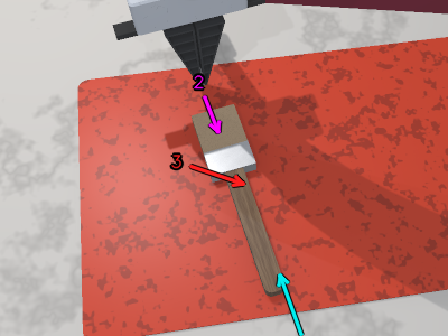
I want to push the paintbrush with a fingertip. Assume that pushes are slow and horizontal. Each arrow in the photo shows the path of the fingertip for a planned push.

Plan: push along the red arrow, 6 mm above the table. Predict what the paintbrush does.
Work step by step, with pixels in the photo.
The push goes from (191, 166) to (243, 183).
In the photo, it goes mostly right.
The center of mass is at (236, 179).
The push's line passes through the center of mass.
Pushing right, through the center of mass, slides it with almost no turn.
Answer: It slides along with almost no turn.
